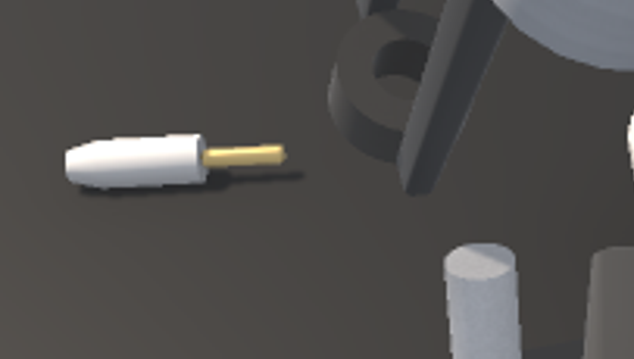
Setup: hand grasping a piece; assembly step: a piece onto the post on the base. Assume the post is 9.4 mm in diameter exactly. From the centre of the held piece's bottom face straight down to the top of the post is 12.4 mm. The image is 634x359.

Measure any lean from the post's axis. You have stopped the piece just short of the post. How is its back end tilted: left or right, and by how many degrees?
Right, 13°
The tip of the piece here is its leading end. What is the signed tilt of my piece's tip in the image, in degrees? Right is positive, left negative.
-13°
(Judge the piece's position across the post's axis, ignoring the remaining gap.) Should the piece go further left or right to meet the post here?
right
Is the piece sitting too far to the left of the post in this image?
Yes
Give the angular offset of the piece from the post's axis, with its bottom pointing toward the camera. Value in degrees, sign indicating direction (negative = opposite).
-35
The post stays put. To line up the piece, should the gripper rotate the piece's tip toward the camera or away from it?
Rotate the tip 35° toward the camera.
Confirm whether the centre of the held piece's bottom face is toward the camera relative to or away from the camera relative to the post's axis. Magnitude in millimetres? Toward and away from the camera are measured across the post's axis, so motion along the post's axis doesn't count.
away, 24.8 mm
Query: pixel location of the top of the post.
[479, 260]
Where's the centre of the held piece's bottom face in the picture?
[397, 104]
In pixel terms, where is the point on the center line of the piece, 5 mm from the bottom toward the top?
[403, 85]
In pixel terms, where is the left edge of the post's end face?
[444, 264]
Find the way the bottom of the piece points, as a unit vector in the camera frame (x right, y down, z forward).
[-0.22, 0.45, 0.87]
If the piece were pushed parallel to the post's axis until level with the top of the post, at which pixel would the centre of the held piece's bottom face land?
[405, 181]
